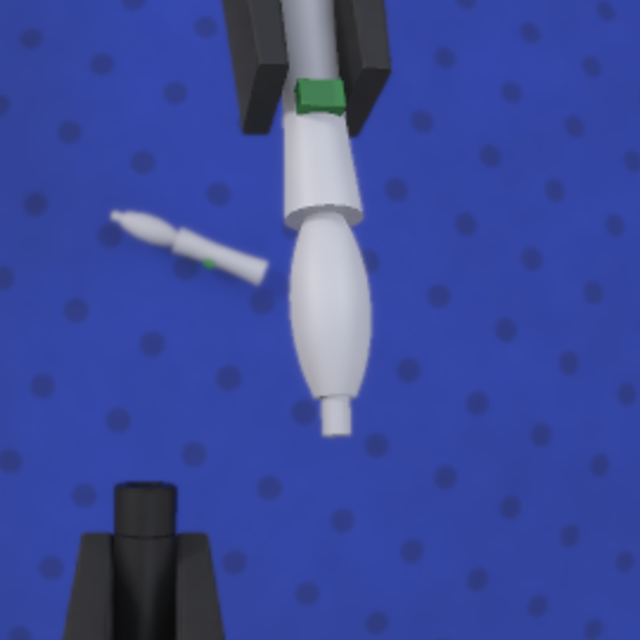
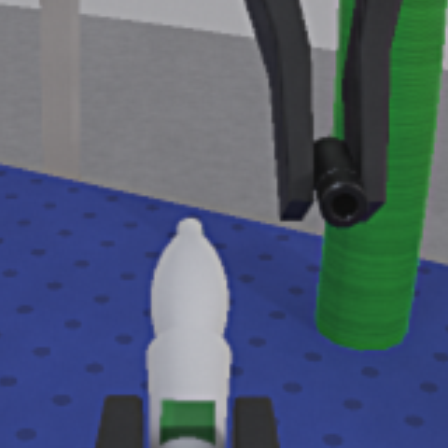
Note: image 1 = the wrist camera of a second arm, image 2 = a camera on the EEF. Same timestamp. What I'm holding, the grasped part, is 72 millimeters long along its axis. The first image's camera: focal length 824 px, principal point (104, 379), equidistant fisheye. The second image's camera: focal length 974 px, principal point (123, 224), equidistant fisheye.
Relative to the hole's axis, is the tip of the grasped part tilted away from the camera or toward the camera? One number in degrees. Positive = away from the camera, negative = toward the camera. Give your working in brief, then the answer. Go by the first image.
If it were straight, the grasped part would be seen about 86° from end-on
It's seen about 95° from end-on
Its tail end leans 95 - 86 = 9° away from the camera, so its tip points toward the camera
Final answer: -9
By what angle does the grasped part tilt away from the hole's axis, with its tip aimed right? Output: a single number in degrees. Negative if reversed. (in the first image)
2
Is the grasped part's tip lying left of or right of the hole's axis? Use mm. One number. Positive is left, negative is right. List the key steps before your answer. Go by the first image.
Tip at (336, 435), hole at (145, 484)
Gap along the axis ≈ 6.4 mm
Pushed straight in, it lands at (335, 482)
Its miss has a component of 191.0 px right
Scale that way ≈ 7.43 px/mm
Offset = 191.0 / 7.43 = 25.7 mm
Final answer: -25.7
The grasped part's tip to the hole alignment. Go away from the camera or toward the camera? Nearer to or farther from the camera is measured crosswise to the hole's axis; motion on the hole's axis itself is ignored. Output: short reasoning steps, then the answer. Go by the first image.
The first image: tip at (336, 435), hole at (145, 484)
The second image: tip at (190, 228), hole at (344, 206)
Let g be the gap along the axis, d the offset away from the first image's camera, and s the offset to the right in the first image
s ≈ 25.7 mm
In the first image it looks 6.6 mm out along the axis: 0.99 g + 0.14 d - 0.02 s = 6.6
In the second image it looks -4.4 mm out along the axis: 0.42 g + 0.81 d - 0.42 s = -4.4
Solving: g = 6.5 mm, d = 4.5 mm
Final answer: Toward
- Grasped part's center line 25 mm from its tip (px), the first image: (327, 258)
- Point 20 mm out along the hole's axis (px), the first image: (146, 333)
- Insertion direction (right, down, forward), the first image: [0.00, 1.00, 0.01]
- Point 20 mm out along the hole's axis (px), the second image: (361, 259)
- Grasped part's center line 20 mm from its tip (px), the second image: (189, 306)
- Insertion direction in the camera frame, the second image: [0.08, -0.41, 0.91]
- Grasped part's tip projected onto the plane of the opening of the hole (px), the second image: (190, 212)
